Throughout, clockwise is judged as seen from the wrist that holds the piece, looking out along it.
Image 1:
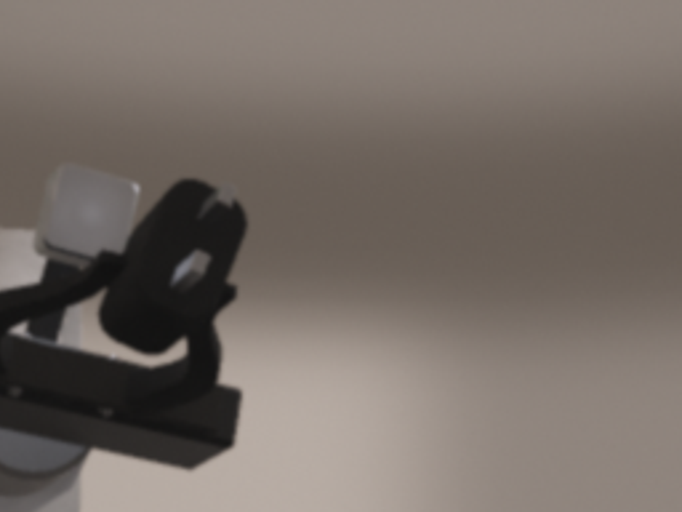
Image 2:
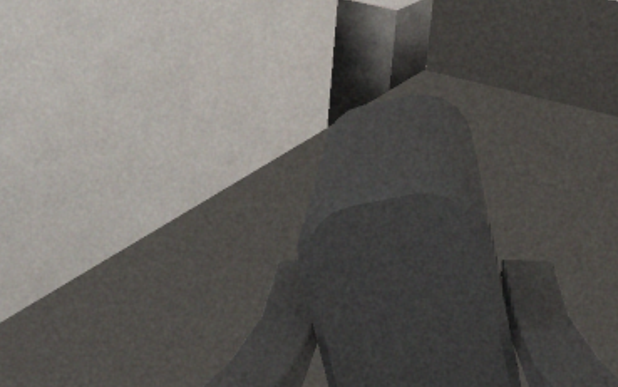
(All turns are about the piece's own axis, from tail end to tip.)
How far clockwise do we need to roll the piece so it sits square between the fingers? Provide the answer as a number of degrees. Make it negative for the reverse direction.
+12
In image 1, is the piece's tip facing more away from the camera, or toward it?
Toward
